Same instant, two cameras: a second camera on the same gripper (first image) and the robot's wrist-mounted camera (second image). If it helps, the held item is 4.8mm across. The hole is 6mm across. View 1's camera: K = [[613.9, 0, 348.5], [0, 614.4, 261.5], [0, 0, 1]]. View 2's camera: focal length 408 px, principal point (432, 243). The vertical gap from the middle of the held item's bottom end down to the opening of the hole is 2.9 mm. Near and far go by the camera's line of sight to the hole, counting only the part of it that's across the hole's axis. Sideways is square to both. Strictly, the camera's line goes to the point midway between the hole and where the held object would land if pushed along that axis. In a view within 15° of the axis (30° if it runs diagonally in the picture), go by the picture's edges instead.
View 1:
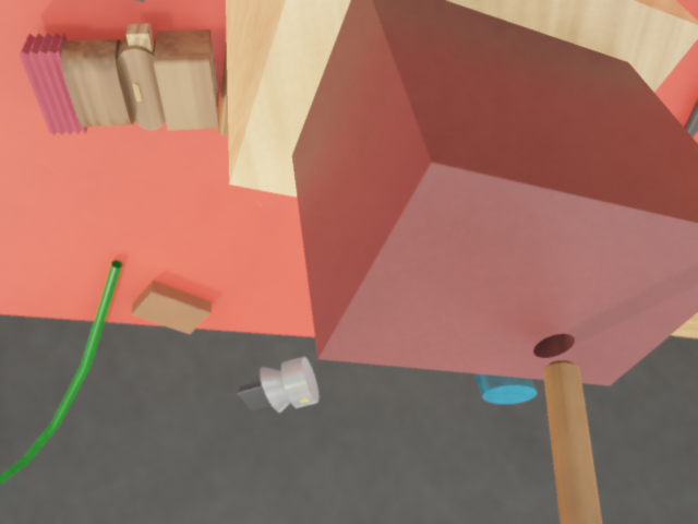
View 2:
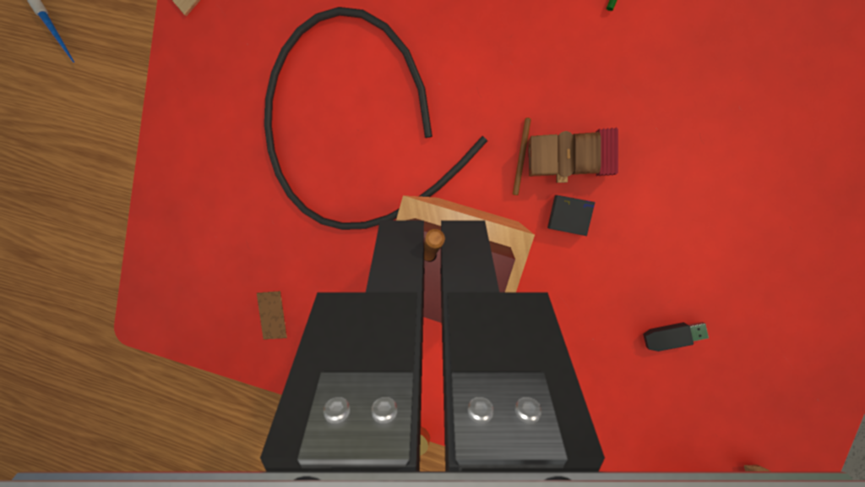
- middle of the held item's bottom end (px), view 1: (560, 364)
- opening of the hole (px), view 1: (553, 346)
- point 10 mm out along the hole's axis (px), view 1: (581, 409)
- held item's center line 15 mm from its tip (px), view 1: (574, 475)
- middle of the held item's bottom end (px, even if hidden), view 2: (428, 255)
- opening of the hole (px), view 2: (429, 254)
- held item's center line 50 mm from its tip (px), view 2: (433, 242)
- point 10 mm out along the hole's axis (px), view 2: (425, 258)
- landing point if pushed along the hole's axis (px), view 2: (429, 254)
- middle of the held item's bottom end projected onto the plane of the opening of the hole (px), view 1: (553, 347)
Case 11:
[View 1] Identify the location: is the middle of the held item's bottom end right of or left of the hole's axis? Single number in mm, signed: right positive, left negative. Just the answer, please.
-0.2
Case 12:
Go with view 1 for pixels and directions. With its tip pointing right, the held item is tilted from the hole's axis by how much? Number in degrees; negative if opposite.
14.9
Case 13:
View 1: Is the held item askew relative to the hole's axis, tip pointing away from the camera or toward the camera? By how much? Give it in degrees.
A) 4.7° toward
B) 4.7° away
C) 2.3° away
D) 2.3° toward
A
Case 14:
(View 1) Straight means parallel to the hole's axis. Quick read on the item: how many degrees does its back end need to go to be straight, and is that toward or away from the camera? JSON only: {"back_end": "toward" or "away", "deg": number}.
{"back_end": "toward", "deg": 4.7}
